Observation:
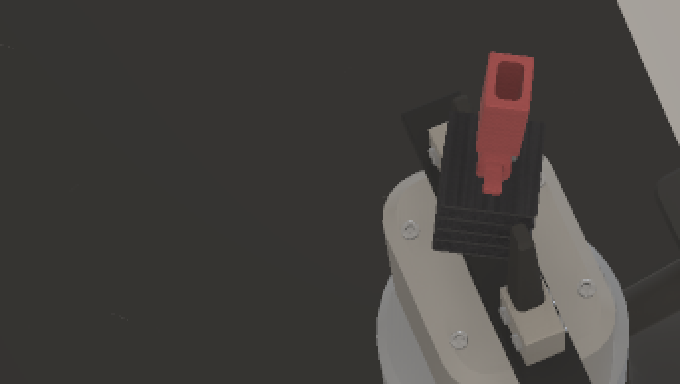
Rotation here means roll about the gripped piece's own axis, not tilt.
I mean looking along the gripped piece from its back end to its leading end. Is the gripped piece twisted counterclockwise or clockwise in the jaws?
Counterclockwise

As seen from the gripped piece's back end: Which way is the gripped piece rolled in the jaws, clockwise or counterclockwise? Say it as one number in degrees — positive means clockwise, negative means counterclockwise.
-28.1

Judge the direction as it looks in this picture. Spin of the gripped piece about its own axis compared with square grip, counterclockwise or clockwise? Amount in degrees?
Clockwise, 28.1 deg
